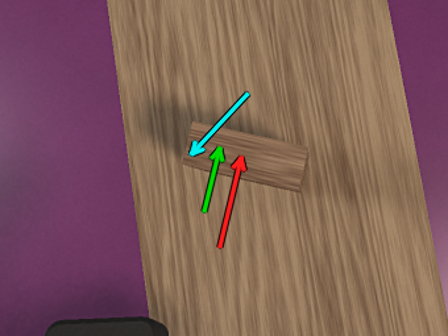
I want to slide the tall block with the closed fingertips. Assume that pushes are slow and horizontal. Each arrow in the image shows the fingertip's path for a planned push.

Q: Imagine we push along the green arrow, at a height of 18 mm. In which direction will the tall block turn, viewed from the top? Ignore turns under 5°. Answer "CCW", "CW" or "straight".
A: CW
